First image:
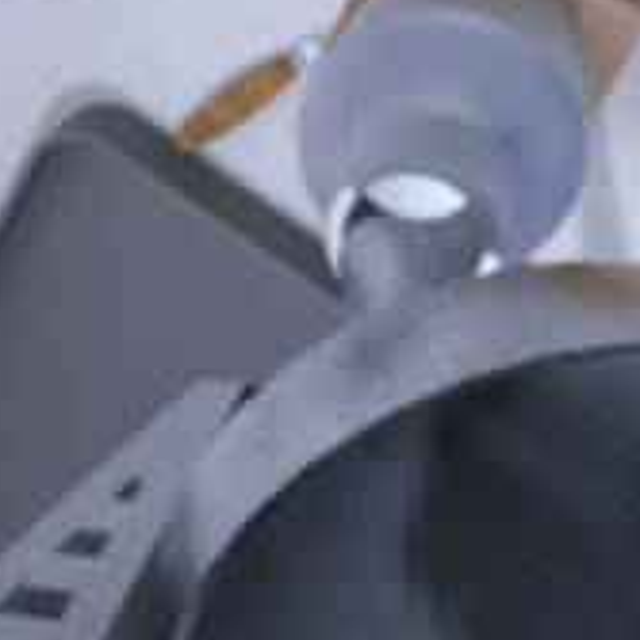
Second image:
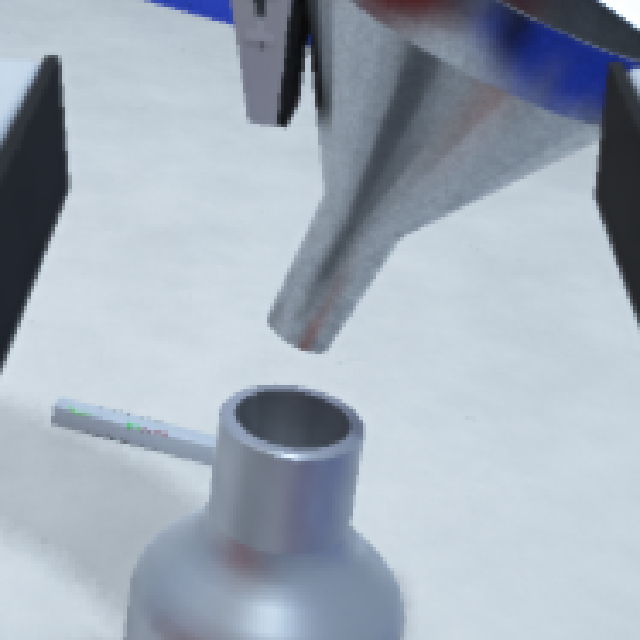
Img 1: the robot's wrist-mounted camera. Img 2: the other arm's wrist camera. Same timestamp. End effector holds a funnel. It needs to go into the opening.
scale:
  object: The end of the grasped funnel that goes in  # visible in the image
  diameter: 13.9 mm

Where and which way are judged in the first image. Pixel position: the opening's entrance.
[412, 242]
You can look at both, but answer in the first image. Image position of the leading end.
[384, 257]
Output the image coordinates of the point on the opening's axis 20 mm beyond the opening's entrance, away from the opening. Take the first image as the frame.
[389, 321]
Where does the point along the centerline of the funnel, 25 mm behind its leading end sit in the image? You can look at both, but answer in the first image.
[432, 371]
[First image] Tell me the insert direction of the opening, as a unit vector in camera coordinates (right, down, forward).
[0.00, -0.48, 0.88]
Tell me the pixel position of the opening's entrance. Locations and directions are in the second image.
[292, 418]
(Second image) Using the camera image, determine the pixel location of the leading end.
[298, 331]
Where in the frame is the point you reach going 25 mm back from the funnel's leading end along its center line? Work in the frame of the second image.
[370, 201]
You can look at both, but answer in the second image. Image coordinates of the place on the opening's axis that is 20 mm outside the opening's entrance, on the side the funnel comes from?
[309, 302]
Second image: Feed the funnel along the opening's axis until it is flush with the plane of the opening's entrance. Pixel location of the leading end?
[288, 404]
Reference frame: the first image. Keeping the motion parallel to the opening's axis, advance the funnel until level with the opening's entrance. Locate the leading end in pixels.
[400, 211]
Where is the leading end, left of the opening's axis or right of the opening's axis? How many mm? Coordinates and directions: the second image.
1.1 mm left
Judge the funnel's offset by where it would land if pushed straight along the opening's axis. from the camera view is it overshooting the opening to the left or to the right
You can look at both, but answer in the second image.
to the left
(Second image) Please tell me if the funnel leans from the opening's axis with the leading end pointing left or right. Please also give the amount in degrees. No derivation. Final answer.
19° left
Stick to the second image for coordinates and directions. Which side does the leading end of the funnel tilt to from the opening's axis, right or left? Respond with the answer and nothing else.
Left
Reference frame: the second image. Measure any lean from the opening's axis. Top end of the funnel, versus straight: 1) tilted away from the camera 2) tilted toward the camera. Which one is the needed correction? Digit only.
1
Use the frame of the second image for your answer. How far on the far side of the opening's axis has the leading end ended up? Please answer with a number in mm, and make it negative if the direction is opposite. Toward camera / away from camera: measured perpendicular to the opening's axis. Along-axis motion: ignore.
4.5
